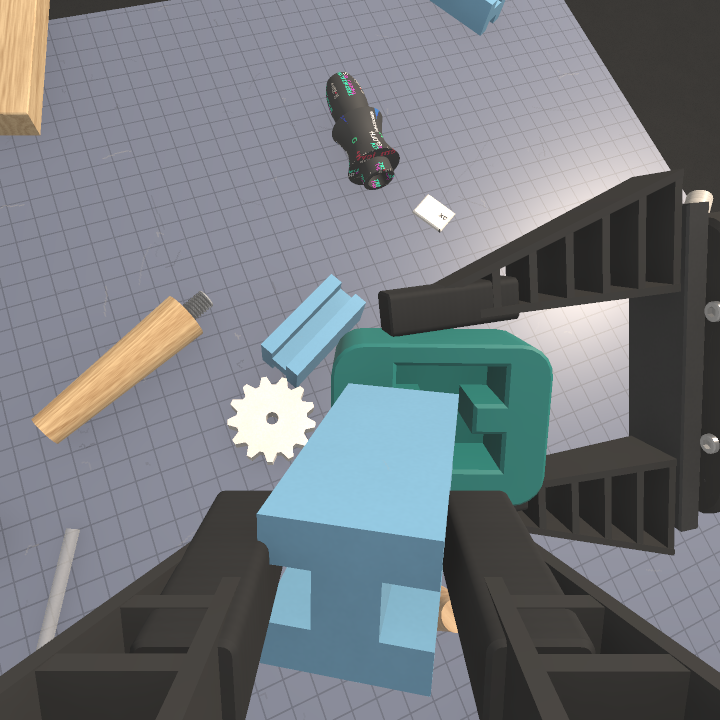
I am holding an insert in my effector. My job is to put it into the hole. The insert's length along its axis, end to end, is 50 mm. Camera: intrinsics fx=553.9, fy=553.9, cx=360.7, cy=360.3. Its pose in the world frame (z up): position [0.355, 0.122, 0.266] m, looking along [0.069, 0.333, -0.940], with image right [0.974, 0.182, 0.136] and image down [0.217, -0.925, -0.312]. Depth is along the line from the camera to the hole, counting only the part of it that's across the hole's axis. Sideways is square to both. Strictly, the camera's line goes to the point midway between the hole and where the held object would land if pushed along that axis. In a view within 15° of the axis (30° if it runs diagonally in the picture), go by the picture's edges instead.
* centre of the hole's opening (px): (449, 419)
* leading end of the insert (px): (399, 439)
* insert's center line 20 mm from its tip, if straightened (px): (408, 480)
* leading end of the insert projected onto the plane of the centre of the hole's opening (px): (396, 426)
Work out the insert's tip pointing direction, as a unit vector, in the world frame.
[0.20, 0.60, -0.77]
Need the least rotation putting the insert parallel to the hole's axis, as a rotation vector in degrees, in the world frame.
[-7, 9, 6]
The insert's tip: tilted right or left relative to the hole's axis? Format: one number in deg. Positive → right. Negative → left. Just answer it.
13
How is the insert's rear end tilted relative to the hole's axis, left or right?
left
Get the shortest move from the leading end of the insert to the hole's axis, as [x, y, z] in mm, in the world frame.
[11.1, 3.4, 2.2]
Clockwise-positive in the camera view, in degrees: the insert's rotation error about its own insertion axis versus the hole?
2°
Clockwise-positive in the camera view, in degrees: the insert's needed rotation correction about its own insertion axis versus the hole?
-2°
